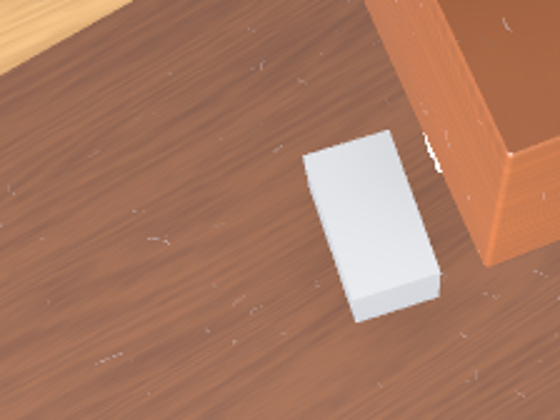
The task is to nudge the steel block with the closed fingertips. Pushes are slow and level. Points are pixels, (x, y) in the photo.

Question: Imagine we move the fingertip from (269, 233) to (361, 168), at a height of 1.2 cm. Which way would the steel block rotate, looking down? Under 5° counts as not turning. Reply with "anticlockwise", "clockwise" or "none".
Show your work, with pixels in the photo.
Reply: In the photo, it goes mostly right.
The center of mass is at (372, 227).
The push's line passes above the center of mass.
Pushing right, above the center of mass, turns it clockwise.
Answer: clockwise
